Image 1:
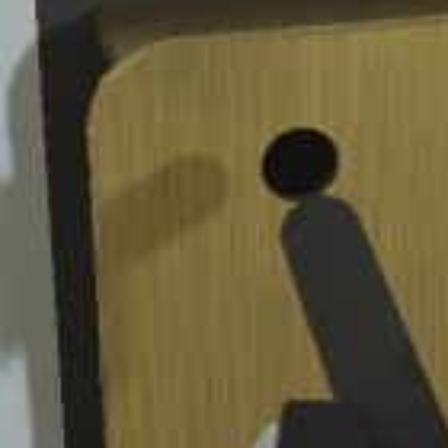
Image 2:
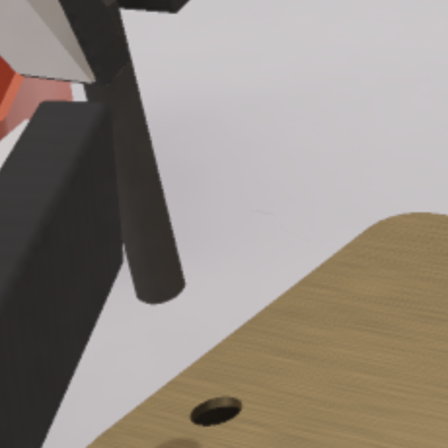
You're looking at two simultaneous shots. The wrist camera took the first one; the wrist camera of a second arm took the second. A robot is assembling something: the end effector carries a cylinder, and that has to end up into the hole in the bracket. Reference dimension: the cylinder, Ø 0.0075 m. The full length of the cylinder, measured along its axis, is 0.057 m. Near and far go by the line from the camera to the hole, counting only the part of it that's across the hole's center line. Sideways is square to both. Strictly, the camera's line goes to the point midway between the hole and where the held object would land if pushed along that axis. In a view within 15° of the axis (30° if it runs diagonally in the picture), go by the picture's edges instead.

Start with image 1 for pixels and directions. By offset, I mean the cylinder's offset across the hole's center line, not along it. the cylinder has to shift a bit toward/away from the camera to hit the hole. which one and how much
away, 4.1 mm

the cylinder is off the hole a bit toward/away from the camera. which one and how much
toward, 4.1 mm

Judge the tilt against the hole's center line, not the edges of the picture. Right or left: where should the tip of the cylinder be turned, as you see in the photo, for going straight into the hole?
left

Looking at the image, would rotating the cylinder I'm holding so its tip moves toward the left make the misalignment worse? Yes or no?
No
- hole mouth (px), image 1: (300, 165)
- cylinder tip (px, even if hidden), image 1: (319, 229)
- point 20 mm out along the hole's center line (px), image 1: (348, 248)
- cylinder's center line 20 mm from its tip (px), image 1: (360, 337)
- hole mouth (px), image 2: (216, 411)
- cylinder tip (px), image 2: (161, 292)
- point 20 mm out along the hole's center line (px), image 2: (192, 295)
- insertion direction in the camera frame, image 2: [0.14, 0.95, 0.26]
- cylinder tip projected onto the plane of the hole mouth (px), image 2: (188, 418)
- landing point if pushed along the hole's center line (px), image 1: (269, 140)
